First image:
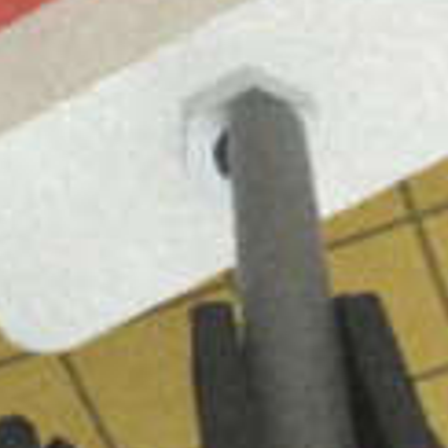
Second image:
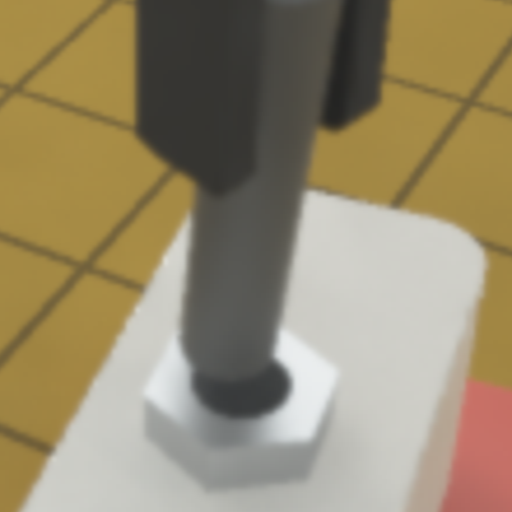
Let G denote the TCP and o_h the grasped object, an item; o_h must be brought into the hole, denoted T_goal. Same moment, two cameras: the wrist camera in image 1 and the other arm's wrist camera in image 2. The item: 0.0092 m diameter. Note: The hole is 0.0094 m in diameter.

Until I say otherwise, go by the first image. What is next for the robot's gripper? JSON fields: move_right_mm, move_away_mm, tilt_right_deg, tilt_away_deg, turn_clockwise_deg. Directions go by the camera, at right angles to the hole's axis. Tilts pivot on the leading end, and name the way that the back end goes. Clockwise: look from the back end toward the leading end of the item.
{"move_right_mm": -2.1, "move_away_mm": 3.0, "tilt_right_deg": 7, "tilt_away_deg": -8, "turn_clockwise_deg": 0}
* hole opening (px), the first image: [252, 153]
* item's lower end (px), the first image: [266, 136]
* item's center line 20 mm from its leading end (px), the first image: [281, 265]
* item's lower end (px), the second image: [227, 340]
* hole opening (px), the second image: [241, 382]
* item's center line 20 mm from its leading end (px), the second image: [248, 194]
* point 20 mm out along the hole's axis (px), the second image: [251, 210]
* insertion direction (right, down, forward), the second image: [0.01, 0.78, 0.63]
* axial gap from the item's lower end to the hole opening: 2.1 mm
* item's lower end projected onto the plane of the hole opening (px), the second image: [226, 356]
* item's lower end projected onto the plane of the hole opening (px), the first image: [264, 127]
